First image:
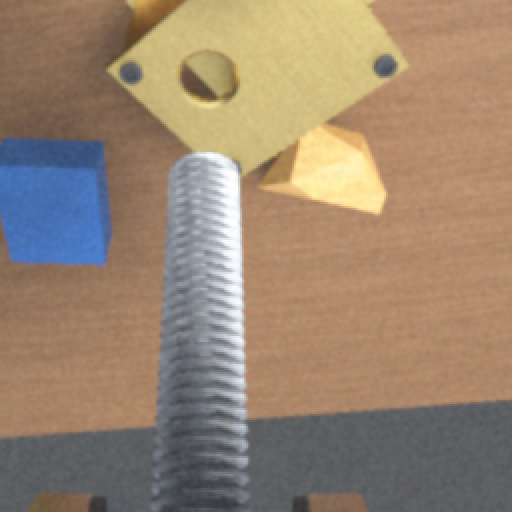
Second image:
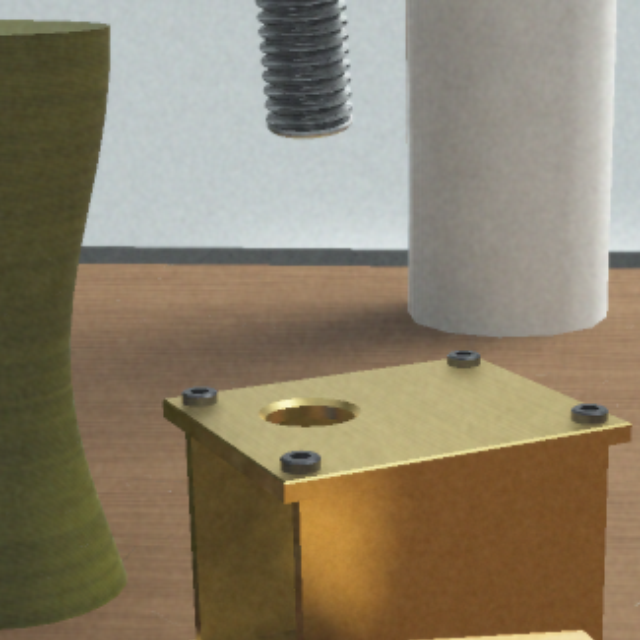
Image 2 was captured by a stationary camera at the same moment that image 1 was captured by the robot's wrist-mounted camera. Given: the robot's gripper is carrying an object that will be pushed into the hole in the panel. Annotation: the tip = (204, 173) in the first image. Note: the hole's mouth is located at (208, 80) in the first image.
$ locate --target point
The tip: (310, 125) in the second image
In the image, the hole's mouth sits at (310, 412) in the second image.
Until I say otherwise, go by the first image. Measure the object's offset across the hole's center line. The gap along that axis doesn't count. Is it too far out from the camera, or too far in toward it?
Too far in toward the camera, 4.9 mm.
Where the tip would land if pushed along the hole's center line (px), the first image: (208, 65)
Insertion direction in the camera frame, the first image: [0.00, -0.64, 0.77]
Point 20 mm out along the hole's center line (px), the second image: (307, 306)
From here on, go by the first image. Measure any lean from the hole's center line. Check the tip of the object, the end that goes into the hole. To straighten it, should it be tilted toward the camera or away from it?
Away from it
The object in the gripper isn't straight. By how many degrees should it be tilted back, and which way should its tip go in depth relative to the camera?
12°, tip away from the camera
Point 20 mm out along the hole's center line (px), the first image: (206, 116)
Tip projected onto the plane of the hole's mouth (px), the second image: (317, 404)
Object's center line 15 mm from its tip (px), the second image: (303, 41)
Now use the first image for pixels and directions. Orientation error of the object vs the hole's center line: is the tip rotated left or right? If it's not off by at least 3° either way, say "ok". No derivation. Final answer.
ok
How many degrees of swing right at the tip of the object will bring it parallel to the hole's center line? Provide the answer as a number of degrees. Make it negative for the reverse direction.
1
